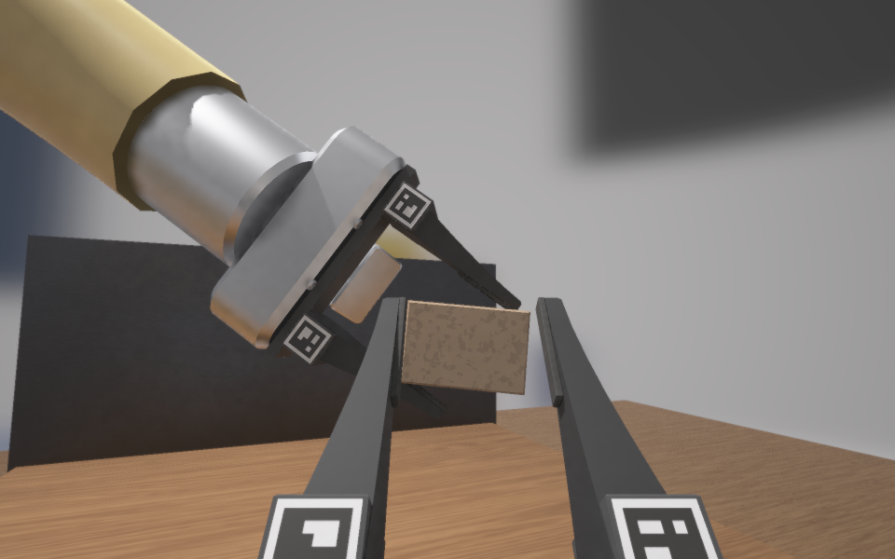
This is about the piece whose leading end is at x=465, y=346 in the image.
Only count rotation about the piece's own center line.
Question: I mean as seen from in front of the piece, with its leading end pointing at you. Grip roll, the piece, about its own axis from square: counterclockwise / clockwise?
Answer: counterclockwise
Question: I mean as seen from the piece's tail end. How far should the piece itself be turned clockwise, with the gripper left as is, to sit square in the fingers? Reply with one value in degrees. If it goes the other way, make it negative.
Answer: -31
